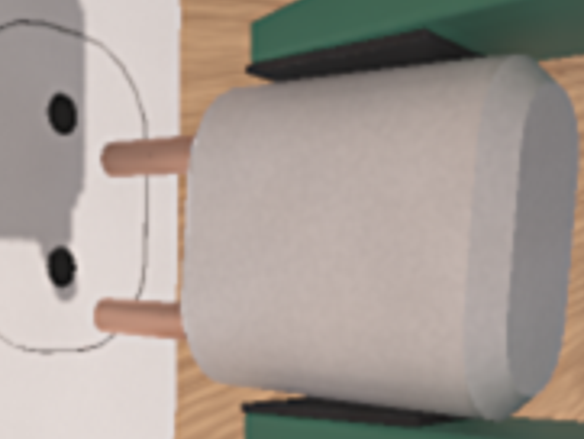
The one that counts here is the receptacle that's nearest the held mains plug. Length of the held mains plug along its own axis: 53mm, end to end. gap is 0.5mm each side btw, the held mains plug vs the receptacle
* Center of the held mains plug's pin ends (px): (106, 237)
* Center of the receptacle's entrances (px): (62, 191)
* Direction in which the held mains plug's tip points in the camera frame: [-0.72, -0.09, 0.68]
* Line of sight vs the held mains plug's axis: 46°
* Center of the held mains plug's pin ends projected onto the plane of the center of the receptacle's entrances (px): (74, 239)
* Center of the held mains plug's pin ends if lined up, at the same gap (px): (93, 187)
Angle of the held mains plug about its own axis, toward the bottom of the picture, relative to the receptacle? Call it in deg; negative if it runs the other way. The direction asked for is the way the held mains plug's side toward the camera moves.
0
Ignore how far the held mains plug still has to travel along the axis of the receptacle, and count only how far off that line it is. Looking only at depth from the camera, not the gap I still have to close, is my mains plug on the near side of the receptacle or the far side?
It's on the far side.
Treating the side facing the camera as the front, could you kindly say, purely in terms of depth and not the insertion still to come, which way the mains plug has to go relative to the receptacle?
Toward the front
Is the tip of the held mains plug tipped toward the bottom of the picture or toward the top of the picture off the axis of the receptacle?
Up
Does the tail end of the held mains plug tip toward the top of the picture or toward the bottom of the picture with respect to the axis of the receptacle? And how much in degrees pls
Down, 3°
